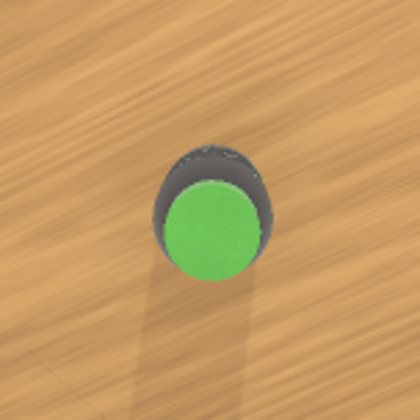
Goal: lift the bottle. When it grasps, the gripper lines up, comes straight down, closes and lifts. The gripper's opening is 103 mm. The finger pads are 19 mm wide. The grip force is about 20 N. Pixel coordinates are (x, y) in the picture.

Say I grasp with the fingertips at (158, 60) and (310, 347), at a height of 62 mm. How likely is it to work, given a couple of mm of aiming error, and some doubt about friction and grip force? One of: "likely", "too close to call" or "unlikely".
likely
